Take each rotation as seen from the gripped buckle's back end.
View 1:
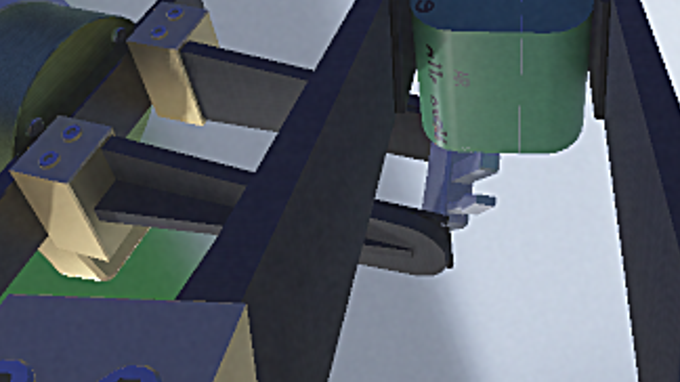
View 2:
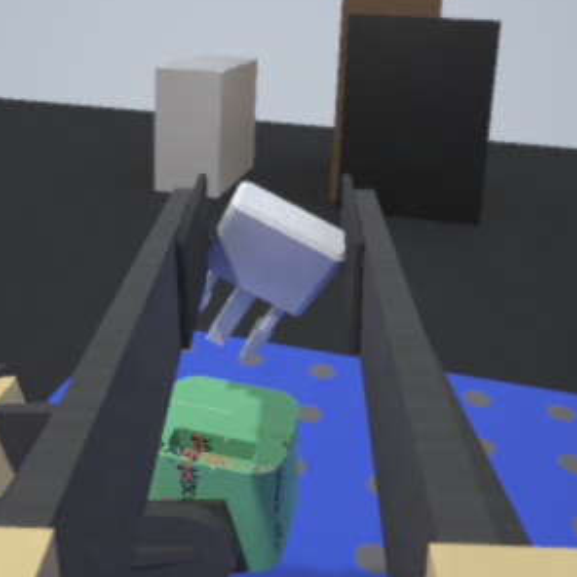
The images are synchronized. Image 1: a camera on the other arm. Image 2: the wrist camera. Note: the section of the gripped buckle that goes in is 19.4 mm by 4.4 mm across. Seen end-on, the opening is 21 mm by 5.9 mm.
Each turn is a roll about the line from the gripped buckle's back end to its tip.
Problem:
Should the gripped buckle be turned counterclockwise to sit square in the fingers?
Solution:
yes
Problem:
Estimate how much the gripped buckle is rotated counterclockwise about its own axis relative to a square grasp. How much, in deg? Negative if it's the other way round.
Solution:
-17
